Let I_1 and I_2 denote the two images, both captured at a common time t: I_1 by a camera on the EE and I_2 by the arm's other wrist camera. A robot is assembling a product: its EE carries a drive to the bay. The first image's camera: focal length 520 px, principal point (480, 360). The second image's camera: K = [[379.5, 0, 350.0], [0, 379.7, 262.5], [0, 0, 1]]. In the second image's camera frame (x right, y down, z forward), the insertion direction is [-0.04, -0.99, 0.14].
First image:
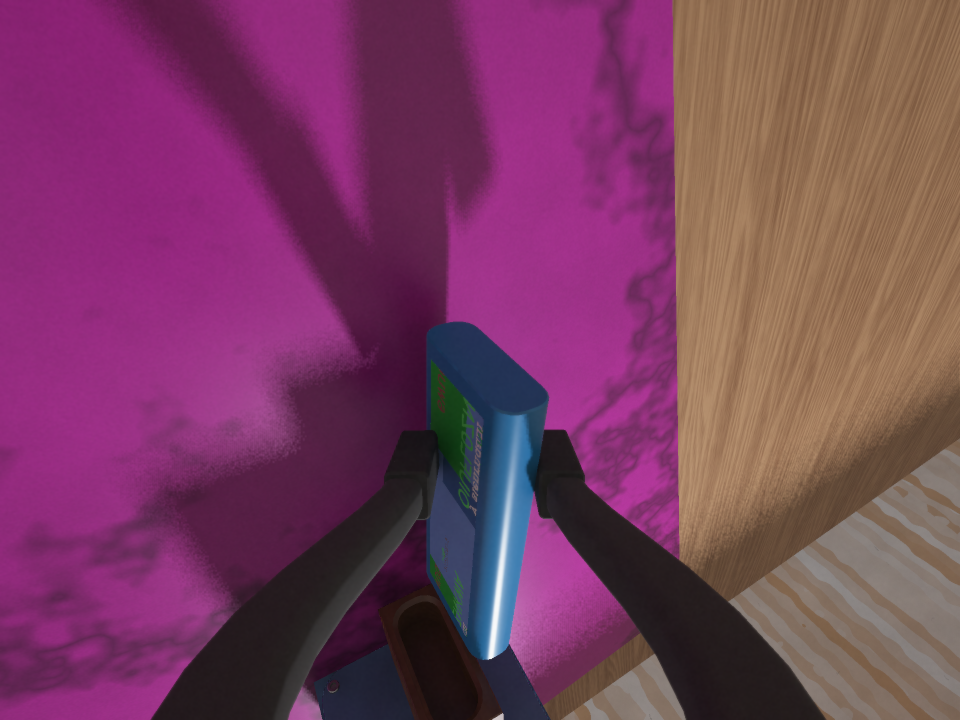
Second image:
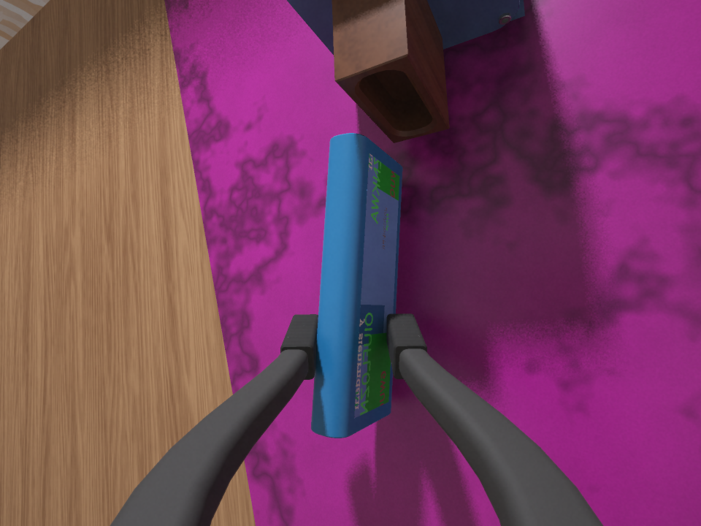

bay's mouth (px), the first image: (435, 656)
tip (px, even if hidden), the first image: (465, 602)
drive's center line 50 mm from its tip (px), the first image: (473, 496)
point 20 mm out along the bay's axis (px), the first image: (428, 625)
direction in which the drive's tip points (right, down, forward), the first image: [-0.06, 0.83, 0.55]
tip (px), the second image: (369, 154)
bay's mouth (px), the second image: (399, 108)
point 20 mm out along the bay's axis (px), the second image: (402, 164)
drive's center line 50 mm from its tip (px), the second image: (361, 291)
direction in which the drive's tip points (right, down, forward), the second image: [0.06, -0.99, 0.09]
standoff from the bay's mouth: 11 mm
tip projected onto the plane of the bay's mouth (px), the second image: (367, 126)
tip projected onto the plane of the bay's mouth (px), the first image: (467, 619)
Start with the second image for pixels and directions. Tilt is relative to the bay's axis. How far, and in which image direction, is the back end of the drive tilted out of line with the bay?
6° to the left
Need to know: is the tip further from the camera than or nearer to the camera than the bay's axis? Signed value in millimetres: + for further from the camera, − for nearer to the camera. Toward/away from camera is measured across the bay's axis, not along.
10
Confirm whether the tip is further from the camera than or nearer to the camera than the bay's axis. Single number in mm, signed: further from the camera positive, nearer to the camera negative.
10
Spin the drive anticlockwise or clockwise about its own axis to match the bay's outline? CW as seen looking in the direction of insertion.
clockwise
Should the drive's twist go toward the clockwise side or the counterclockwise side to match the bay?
clockwise
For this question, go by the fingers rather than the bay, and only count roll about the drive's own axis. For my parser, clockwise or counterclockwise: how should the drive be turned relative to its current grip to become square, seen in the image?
clockwise
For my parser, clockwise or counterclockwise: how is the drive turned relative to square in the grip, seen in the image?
counterclockwise
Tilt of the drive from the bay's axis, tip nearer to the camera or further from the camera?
nearer
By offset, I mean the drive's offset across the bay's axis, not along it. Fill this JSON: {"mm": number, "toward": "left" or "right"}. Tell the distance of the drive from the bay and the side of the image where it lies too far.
{"mm": 11, "toward": "left"}
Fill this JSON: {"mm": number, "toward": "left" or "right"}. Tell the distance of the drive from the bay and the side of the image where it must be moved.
{"mm": 11, "toward": "right"}
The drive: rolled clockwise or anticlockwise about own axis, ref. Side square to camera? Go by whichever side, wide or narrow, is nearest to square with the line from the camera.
anticlockwise
